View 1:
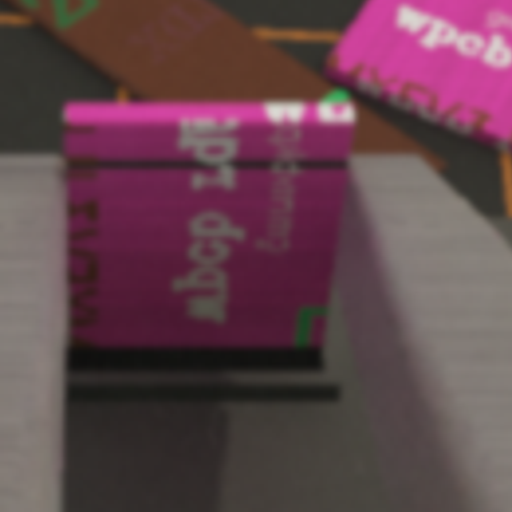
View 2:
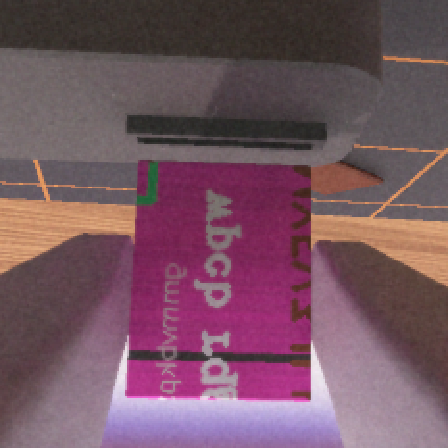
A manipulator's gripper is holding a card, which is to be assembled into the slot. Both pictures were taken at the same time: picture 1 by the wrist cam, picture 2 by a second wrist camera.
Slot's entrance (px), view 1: (194, 359)
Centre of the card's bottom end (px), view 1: (195, 338)
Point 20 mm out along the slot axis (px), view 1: (202, 228)
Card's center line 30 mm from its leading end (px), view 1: (208, 128)
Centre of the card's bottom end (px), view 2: (225, 164)
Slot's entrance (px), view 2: (226, 143)
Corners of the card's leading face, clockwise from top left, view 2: (138, 159), (311, 165), (309, 169), (139, 163)
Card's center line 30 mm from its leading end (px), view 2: (219, 383)
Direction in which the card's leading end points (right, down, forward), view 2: [0.02, -0.96, 0.26]
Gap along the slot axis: 3.0 mm
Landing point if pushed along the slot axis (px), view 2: (225, 144)
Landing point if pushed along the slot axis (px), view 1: (194, 356)
